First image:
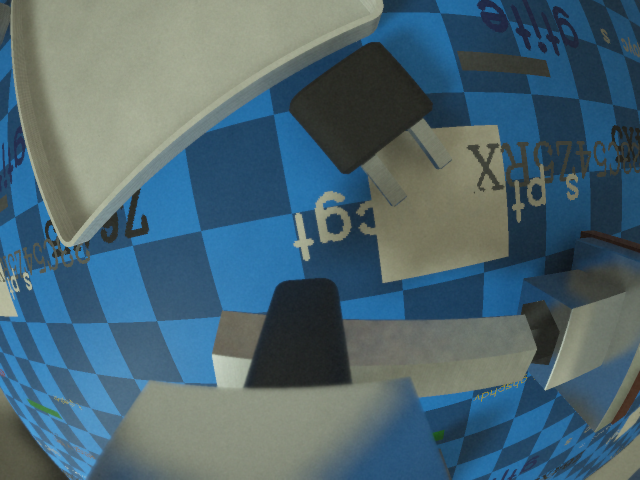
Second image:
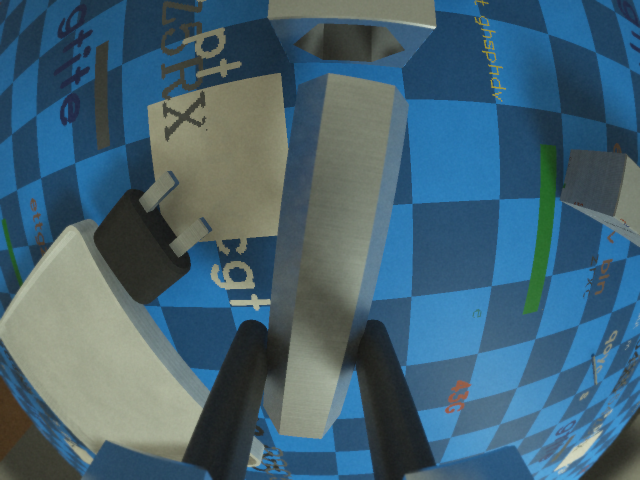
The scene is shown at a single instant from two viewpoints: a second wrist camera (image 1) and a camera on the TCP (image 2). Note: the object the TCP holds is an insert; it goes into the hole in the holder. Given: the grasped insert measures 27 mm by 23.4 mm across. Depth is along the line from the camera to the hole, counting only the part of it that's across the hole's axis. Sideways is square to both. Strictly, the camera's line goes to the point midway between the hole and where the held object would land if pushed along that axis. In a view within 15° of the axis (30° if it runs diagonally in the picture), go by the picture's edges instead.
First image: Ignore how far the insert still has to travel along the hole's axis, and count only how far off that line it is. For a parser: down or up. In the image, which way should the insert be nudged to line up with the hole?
up
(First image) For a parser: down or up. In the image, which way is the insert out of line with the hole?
down
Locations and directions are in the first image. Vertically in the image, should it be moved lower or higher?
Higher
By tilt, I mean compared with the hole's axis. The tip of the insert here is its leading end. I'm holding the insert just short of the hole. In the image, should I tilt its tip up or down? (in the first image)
Up
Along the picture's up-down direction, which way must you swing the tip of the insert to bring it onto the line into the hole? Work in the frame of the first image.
Upward
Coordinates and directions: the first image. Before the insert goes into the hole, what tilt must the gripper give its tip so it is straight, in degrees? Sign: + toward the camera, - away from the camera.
+5.9°
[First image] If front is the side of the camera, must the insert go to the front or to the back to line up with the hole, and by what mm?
To the back, 1.5 mm.
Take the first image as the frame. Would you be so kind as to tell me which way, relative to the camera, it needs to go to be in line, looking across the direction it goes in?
Away from the camera
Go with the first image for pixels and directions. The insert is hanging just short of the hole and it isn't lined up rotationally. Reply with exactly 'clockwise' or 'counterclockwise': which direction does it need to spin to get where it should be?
counterclockwise
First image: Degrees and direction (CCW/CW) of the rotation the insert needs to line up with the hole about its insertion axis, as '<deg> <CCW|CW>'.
3.0 CCW
